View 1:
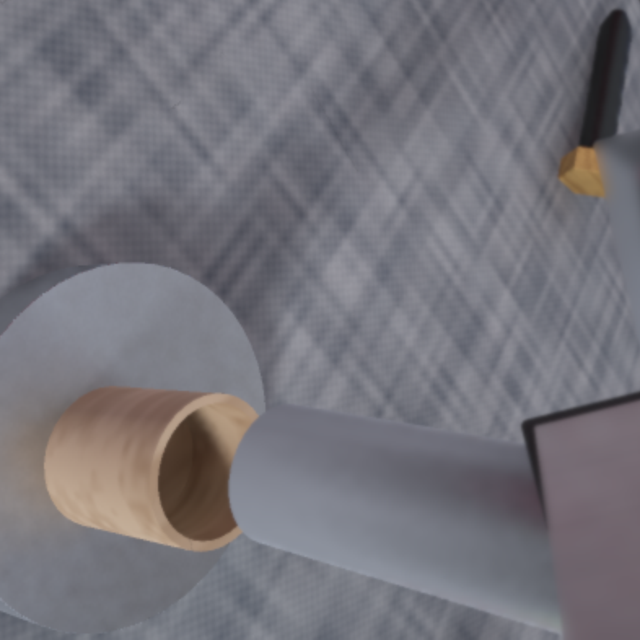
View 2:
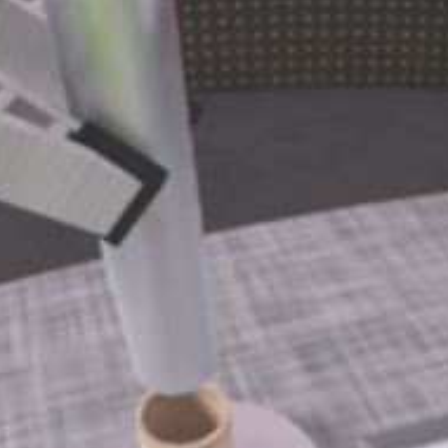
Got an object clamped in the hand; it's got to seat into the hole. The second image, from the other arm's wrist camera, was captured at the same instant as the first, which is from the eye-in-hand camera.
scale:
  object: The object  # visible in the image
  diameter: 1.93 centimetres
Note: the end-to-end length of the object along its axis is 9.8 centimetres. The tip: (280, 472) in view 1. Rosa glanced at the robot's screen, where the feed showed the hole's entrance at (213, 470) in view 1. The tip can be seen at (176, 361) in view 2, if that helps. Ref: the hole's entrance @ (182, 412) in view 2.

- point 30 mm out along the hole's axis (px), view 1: (355, 491)
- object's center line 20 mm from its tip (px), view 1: (387, 497)
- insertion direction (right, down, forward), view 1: [-0.77, 0.11, 0.63]
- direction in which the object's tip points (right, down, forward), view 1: [-0.79, 0.04, 0.61]
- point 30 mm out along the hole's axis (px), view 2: (167, 318)
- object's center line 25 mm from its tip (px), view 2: (160, 279)
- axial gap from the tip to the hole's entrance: 15.8 mm
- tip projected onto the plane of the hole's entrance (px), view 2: (183, 408)
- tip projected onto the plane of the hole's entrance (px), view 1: (210, 462)
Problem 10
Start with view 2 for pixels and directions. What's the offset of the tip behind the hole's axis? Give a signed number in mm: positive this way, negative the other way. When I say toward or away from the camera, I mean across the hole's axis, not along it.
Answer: 1.4
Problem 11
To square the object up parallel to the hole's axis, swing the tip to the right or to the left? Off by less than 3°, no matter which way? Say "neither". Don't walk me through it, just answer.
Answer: neither
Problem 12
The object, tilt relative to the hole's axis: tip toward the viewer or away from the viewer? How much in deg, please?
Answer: 4° away
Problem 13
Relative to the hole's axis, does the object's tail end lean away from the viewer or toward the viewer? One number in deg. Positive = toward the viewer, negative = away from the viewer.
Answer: 4
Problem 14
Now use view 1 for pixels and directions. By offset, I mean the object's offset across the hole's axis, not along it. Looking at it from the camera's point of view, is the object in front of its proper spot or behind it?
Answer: front
